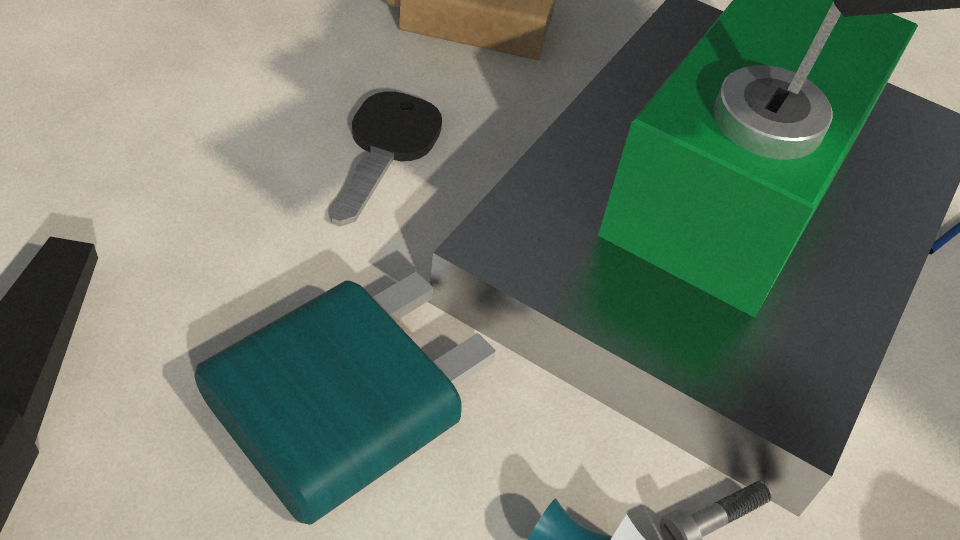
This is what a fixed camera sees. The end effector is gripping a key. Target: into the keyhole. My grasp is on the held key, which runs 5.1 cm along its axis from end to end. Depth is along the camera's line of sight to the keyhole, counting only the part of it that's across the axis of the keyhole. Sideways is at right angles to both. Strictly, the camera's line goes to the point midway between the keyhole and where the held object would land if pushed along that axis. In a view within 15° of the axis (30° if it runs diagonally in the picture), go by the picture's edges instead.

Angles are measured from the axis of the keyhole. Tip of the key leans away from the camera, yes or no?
No
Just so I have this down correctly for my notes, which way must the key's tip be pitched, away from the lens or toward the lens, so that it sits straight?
Away
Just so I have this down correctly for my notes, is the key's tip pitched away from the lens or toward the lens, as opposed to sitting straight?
Toward
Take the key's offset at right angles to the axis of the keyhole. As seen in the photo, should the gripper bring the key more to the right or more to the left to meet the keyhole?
It should bring it more to the left.
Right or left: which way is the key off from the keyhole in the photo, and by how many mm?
Right, 2 mm
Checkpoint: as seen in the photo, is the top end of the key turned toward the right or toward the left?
right
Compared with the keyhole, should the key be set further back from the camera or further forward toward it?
Further back
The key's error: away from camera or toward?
Toward the camera.
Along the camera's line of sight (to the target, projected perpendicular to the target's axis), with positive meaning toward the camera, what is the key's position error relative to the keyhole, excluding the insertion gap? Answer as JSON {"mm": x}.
{"mm": 2}
